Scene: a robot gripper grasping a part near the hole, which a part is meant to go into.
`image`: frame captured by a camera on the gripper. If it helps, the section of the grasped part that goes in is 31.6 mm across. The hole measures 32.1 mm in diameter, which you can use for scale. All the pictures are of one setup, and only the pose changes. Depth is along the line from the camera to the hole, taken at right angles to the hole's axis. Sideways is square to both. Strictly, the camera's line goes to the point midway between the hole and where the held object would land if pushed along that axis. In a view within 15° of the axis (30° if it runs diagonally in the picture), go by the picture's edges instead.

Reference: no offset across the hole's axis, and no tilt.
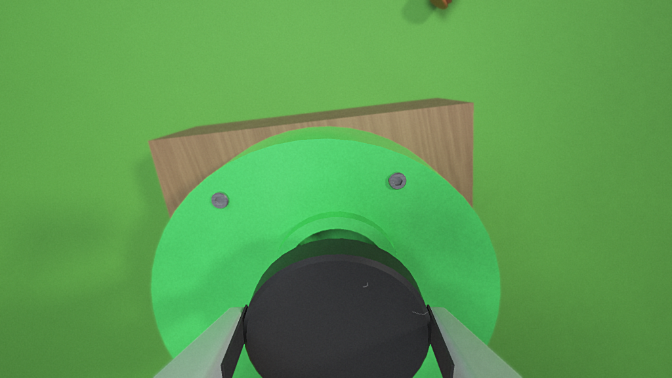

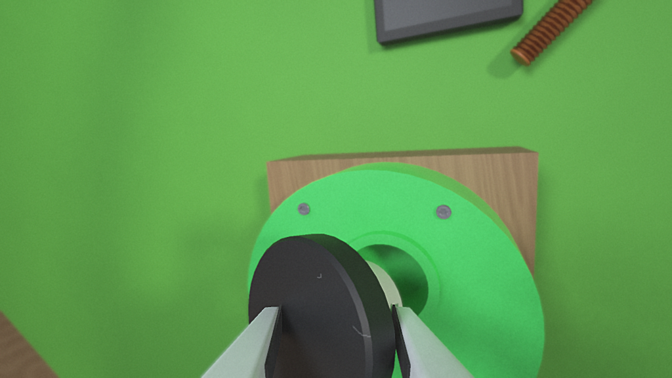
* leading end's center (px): [365, 304]
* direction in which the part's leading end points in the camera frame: [0.69, 0.01, 0.72]

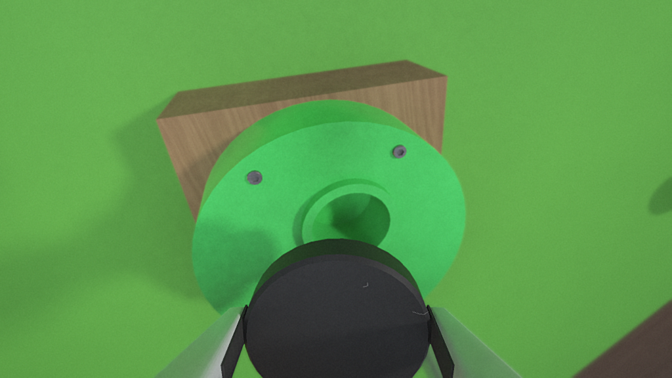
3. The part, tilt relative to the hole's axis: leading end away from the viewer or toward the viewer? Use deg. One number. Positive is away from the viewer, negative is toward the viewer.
+15
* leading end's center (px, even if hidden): [337, 278]
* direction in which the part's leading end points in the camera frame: [0.00, -0.30, 0.95]

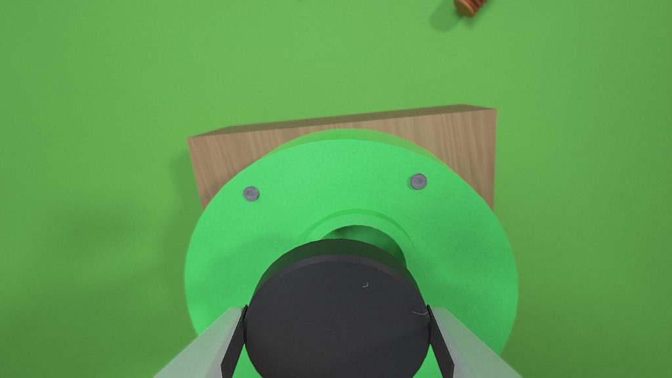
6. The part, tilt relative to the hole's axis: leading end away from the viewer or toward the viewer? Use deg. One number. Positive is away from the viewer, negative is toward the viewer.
-1
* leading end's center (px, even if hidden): [337, 278]
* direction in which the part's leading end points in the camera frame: [0.00, -0.30, 0.95]

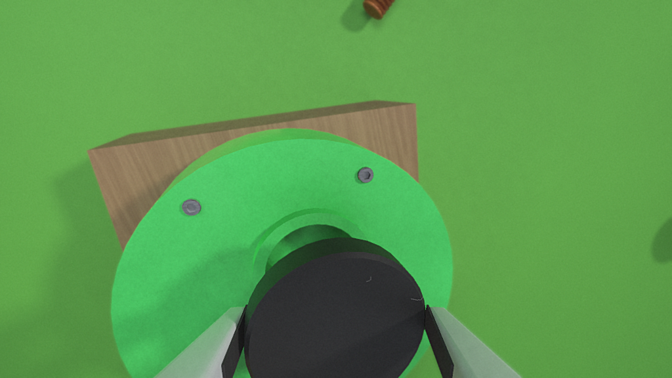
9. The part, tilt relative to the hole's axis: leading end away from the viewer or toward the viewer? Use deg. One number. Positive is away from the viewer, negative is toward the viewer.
0
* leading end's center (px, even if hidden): [319, 281]
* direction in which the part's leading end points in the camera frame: [-0.25, -0.27, 0.93]
